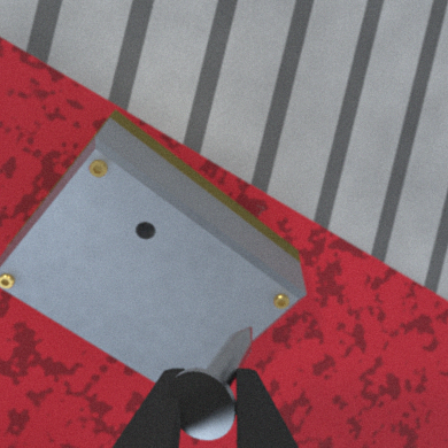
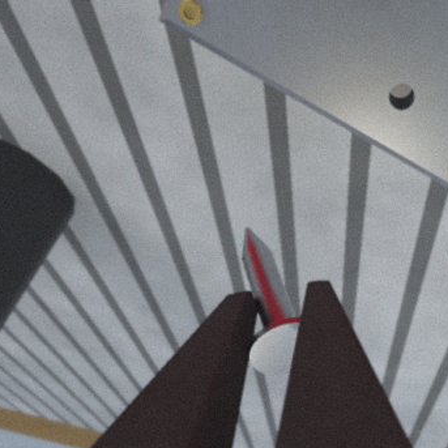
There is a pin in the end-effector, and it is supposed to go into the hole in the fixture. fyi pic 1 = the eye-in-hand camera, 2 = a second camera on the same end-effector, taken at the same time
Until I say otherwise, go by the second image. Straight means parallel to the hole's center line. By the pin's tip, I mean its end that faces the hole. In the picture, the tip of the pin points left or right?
left

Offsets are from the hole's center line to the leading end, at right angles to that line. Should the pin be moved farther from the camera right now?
No

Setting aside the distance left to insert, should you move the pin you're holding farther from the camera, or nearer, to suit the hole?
Nearer

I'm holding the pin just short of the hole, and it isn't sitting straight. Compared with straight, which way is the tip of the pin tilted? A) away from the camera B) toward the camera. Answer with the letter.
B

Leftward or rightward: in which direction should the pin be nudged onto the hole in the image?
Rightward
